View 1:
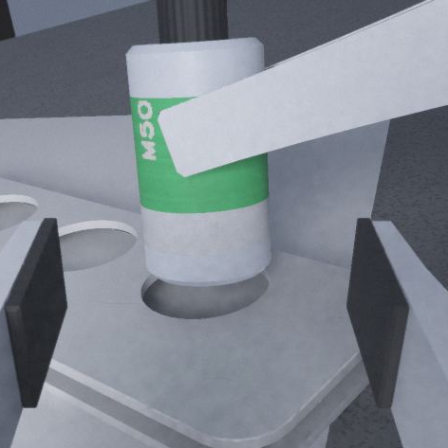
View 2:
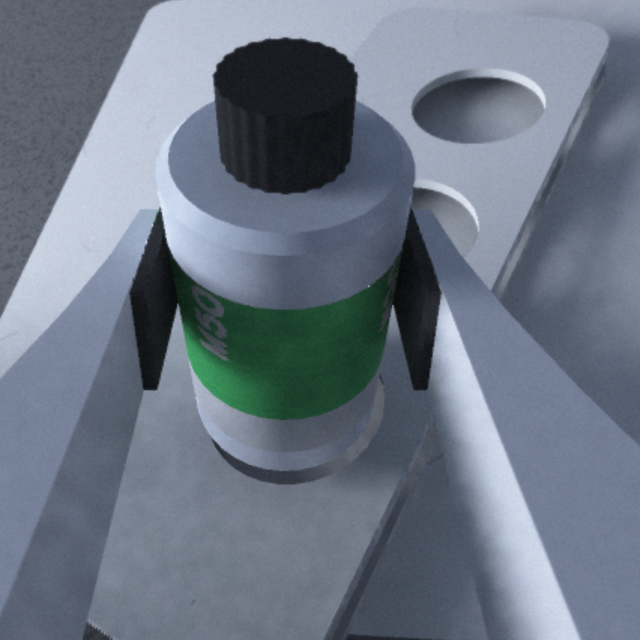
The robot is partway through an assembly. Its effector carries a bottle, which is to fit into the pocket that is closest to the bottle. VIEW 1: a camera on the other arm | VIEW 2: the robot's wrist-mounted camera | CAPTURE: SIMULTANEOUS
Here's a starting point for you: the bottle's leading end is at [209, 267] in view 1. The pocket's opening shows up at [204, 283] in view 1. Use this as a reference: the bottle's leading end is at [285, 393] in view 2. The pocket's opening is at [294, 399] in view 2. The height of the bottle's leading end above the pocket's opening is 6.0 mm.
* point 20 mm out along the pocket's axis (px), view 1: [196, 223]

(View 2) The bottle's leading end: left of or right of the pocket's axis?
left

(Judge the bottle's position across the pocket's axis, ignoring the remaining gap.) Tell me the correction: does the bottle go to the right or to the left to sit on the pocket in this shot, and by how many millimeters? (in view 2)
To the right, 1.3 millimeters

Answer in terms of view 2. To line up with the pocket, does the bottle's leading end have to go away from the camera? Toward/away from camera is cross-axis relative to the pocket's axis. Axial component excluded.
yes

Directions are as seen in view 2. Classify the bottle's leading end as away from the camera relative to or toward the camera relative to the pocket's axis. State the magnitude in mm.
1.9 mm toward

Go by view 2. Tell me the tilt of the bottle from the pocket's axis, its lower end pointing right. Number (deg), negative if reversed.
-10
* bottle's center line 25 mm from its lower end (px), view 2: [285, 319]
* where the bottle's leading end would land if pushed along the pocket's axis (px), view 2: [290, 408]
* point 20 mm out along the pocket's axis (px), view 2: [276, 344]
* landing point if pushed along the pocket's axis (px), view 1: [211, 285]
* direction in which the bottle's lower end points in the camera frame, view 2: [0.00, 0.66, 0.75]

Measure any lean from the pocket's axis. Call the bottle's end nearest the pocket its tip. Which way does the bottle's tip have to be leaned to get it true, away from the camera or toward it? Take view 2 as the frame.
Toward

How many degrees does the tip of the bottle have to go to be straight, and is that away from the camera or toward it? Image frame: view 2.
4°, toward the camera

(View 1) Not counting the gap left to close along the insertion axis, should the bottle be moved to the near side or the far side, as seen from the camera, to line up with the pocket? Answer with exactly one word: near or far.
far

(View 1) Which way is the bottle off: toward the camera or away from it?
Toward the camera, 1.3 mm.

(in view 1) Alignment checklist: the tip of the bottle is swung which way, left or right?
left

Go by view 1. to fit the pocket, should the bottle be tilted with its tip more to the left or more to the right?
right
